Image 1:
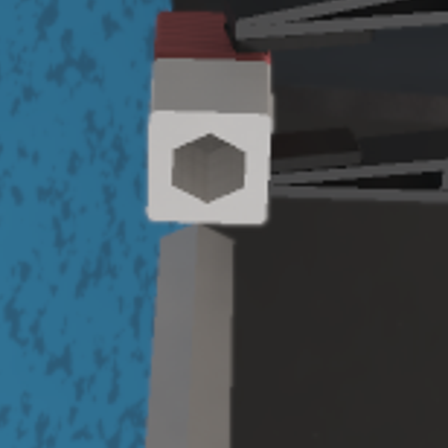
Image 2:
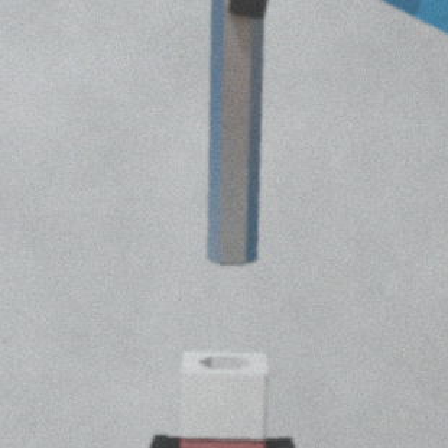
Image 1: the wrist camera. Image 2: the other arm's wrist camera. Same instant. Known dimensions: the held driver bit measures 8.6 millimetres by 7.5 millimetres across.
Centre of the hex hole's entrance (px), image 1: (208, 168)
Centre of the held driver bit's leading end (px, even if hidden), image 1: (196, 253)
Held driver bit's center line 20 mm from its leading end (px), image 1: (190, 376)
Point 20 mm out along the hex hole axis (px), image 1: (205, 276)
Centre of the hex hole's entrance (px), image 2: (224, 362)
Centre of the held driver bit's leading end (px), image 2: (232, 262)
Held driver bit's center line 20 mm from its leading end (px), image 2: (234, 142)
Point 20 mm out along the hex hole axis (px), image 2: (227, 247)
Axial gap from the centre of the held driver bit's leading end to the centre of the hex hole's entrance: 17 mm
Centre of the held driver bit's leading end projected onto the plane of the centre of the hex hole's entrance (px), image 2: (229, 361)
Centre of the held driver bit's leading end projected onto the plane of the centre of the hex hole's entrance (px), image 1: (199, 161)

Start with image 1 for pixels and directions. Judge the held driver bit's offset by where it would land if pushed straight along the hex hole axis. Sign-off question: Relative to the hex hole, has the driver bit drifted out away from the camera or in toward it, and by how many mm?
In toward the camera, 1 mm

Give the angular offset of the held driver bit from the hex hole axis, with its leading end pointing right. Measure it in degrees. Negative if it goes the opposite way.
0.5

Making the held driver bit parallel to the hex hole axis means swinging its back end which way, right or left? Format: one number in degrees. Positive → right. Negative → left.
0.5

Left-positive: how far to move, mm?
-1 mm

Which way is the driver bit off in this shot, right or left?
It's off to the left.

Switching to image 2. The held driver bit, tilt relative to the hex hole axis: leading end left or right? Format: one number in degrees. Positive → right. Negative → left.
0.0

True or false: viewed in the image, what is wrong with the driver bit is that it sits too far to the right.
True
